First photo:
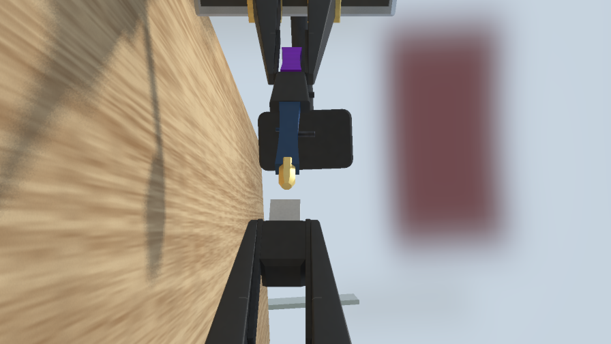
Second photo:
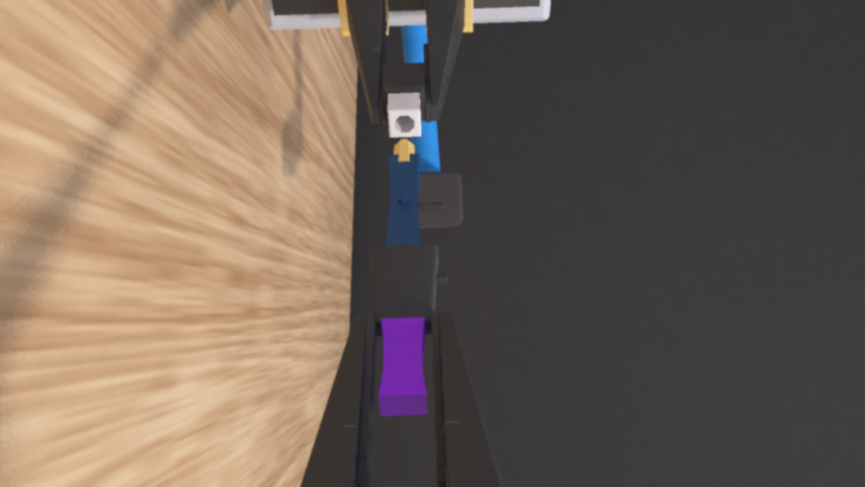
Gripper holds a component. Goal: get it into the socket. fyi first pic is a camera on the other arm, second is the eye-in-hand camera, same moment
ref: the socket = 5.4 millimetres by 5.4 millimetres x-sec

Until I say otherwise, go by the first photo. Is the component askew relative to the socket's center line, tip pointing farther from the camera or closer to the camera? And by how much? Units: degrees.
0°
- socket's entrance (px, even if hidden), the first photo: (285, 208)
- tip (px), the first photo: (286, 186)
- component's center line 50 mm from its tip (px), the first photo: (290, 94)
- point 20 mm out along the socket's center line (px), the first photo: (287, 163)
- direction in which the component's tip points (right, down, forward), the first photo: [0.00, 0.67, -0.74]
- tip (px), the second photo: (404, 144)
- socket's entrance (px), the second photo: (404, 124)
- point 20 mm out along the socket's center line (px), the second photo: (404, 168)
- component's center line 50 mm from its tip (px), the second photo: (403, 282)
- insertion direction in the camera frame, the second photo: [-0.03, -0.67, 0.74]
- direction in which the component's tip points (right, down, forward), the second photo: [-0.03, -0.67, 0.74]
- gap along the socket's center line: 9.3 mm
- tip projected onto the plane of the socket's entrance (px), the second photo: (404, 124)
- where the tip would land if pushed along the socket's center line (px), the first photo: (285, 208)
